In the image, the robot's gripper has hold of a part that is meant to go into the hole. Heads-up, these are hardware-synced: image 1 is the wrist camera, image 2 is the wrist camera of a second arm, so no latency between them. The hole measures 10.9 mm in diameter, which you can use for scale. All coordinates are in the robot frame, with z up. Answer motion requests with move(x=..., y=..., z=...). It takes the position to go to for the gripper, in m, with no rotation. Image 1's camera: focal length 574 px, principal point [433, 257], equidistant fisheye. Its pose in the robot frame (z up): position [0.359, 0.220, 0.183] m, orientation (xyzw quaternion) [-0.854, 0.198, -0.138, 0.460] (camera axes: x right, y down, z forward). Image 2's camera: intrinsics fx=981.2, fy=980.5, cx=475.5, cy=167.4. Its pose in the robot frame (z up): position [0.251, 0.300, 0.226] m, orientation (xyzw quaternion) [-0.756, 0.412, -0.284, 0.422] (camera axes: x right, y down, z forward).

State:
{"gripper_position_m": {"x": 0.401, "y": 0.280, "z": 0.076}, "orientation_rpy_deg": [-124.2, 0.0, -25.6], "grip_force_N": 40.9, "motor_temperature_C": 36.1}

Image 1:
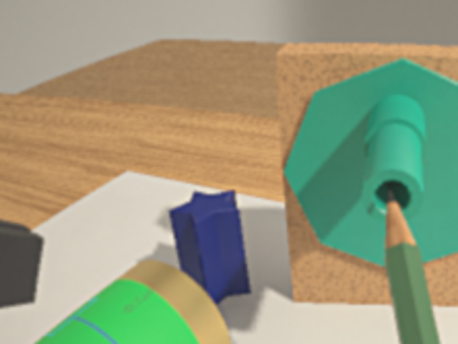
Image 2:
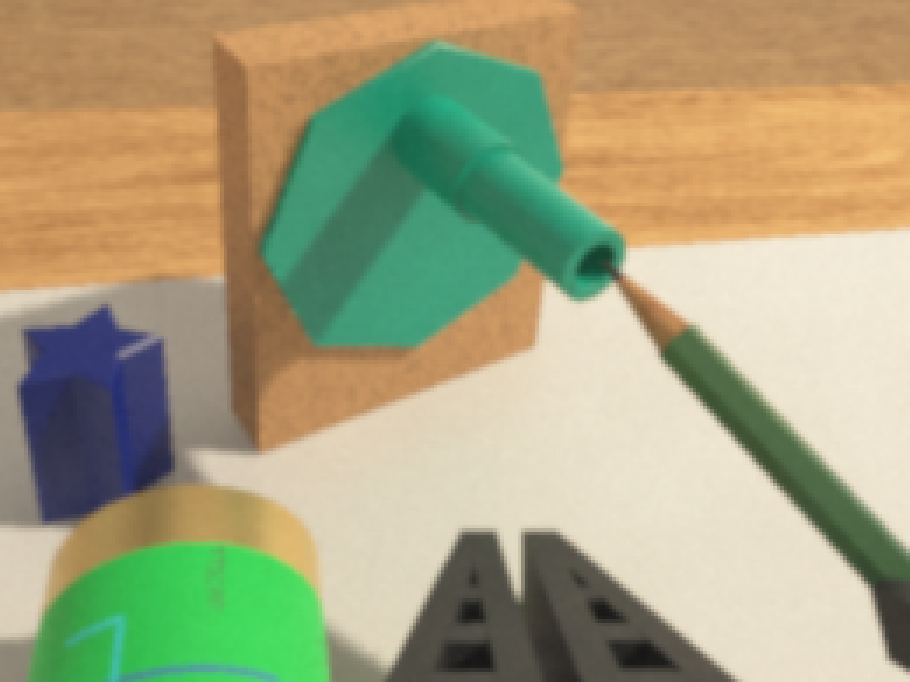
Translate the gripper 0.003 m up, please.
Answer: move(x=0.401, y=0.280, z=0.079)
